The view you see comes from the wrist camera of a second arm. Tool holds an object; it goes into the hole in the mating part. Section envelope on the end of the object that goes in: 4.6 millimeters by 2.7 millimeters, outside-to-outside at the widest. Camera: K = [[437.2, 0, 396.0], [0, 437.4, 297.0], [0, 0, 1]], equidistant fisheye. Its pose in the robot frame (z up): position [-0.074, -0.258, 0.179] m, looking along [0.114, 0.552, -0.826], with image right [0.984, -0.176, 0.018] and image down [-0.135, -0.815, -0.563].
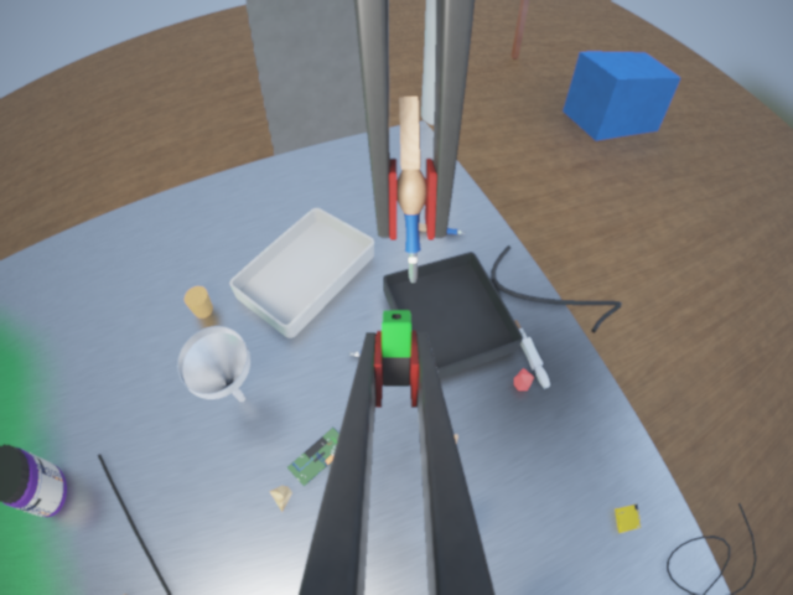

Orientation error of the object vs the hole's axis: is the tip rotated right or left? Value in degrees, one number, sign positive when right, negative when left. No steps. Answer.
2

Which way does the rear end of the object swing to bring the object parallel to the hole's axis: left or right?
right

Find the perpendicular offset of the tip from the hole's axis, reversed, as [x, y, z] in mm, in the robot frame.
[-6.9, -5.2, 4.2]

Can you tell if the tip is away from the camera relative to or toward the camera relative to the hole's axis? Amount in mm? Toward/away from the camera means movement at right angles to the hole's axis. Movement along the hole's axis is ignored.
away, 8 mm

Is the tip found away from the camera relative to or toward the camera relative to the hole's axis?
away

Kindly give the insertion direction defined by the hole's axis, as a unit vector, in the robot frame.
[-0.08, -0.56, -0.82]

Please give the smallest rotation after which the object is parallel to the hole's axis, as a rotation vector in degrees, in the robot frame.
[1, 1, -1]

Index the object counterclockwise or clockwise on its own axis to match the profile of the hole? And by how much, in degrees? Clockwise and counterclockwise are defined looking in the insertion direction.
Can't tell exactly from this view: somewhere between 21 deg clockwise and 22 deg counterclockwise. A closer look or another angle would help.

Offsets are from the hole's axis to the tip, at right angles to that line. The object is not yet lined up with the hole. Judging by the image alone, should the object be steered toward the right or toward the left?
Toward the left

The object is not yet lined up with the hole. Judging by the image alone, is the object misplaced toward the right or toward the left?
Toward the right

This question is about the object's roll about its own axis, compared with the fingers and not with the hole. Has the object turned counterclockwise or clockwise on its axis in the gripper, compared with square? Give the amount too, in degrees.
Hard to tell from this view: somewhere between 25 deg clockwise and 18 deg counterclockwise. I'd look again from closer, or from another side.

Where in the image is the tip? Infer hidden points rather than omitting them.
(413, 281)

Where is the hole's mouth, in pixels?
(396, 316)

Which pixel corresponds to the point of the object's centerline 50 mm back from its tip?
(410, 131)

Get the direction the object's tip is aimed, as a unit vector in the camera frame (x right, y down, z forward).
[0.03, 0.94, 0.35]

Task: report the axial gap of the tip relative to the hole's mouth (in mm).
9 mm

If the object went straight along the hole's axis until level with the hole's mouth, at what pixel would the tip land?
(413, 307)

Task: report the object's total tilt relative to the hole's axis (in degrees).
2 deg
